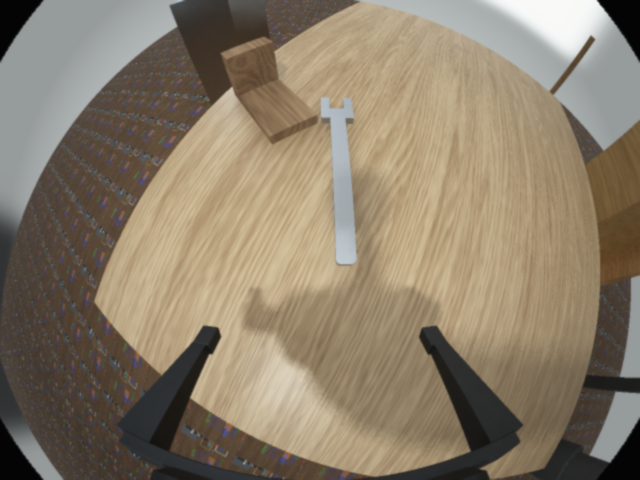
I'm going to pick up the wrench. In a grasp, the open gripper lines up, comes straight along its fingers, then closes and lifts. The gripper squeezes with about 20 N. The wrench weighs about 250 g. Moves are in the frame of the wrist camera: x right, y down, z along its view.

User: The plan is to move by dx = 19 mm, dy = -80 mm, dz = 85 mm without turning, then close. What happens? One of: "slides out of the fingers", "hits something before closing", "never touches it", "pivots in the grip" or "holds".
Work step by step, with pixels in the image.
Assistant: Open fingertips: [280, 204] and [401, 205]
Their height above the table: 5 mm
Way in: clear.
The fingers overlap it by 7 mm from their tips.
Width at the pads: 15 mm
Once gripped, the pads press on it head-on.
Weight: about 250 g
Center of mass: [340, 156]
The pads can hold that.
Answer: holds
